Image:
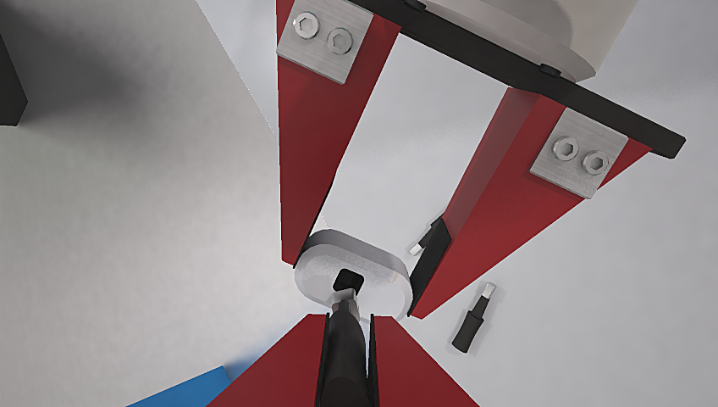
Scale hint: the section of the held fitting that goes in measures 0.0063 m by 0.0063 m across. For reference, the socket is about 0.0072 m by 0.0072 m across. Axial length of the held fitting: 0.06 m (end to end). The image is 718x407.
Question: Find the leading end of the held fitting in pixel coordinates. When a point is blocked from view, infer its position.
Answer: [345, 300]
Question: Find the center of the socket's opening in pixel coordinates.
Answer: [348, 283]
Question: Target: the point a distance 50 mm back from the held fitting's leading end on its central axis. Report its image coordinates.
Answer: [347, 388]
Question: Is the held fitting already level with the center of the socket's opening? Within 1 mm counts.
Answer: Yes
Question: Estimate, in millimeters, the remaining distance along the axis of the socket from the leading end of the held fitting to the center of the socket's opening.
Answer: 0.7 mm
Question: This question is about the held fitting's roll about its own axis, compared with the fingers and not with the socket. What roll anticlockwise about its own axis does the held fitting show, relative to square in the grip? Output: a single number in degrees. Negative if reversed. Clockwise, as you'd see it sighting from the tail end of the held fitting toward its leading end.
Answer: +15
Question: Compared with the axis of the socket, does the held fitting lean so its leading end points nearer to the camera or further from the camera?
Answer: Further
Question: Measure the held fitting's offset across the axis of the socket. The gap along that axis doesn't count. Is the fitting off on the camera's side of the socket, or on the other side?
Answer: the other side
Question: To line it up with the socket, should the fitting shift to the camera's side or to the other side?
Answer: the camera's side
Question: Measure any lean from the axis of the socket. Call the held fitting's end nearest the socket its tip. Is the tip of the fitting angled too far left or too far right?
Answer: Too far left
